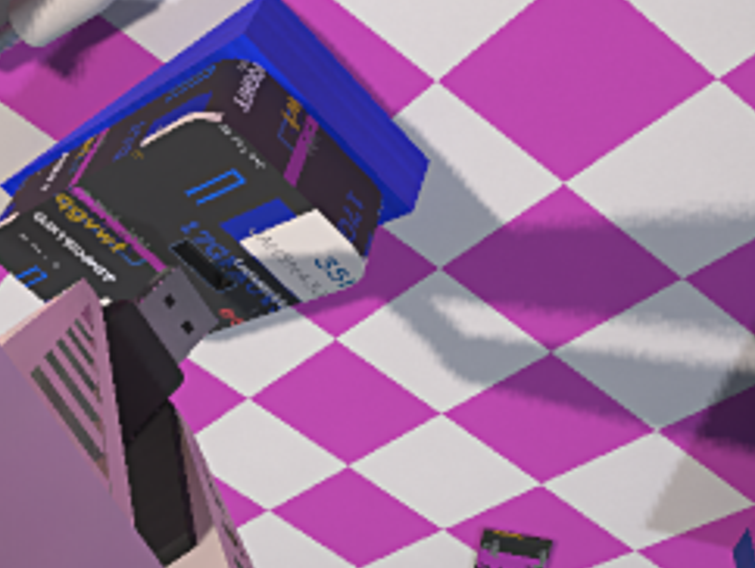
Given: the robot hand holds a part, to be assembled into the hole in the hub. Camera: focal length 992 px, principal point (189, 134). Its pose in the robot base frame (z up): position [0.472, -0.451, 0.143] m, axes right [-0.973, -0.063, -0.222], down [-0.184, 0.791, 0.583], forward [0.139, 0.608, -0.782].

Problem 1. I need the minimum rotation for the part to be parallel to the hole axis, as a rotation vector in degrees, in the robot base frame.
[-4, -17, 3]

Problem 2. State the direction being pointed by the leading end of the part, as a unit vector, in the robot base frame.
[-0.39, -0.05, -0.92]

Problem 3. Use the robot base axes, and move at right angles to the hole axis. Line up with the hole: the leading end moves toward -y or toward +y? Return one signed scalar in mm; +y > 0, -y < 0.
1.8

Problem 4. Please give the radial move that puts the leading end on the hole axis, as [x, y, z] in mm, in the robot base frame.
[0.5, 1.8, -0.3]

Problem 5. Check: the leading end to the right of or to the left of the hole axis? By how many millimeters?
Right, 0.1 mm

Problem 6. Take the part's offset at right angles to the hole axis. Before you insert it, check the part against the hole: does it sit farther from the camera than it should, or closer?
Closer
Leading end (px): (191, 294)
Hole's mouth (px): (203, 266)
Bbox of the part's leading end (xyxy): [163, 263, 219, 325]
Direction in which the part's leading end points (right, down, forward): [0.59, -0.50, 0.64]
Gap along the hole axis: 7.8 mm
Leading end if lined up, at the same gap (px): (187, 300)
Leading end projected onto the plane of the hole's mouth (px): (206, 260)
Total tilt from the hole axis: 17°
